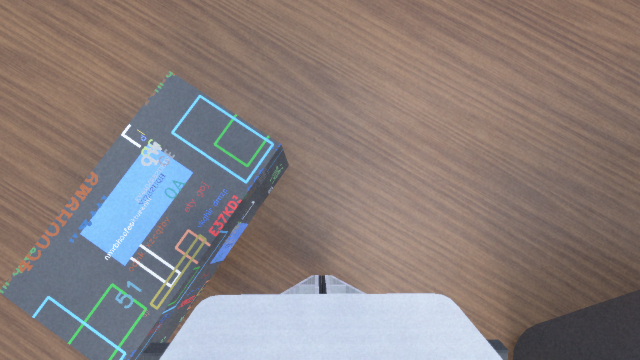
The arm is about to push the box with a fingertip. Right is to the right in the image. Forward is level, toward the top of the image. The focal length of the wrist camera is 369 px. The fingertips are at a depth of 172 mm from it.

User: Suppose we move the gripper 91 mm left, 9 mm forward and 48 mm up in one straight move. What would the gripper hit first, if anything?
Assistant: The box

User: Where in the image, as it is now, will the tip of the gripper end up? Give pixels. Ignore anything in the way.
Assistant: (52, 272)
